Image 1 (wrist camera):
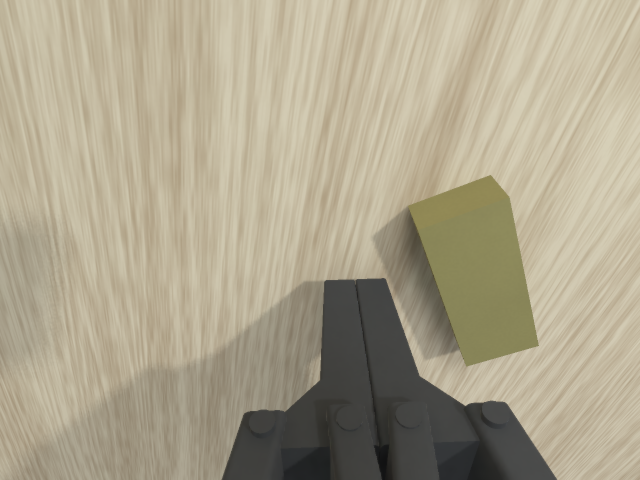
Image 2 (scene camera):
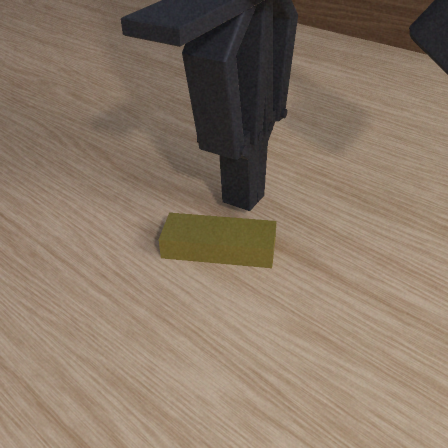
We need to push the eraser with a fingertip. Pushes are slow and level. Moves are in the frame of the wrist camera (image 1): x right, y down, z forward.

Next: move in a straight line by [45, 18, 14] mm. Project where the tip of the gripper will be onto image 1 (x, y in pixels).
[500, 356]

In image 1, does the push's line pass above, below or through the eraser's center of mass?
Below it

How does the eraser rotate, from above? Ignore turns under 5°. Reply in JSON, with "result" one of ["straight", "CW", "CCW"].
{"result": "CCW"}

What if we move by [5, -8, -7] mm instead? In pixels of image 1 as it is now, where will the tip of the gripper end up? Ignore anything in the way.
[374, 275]
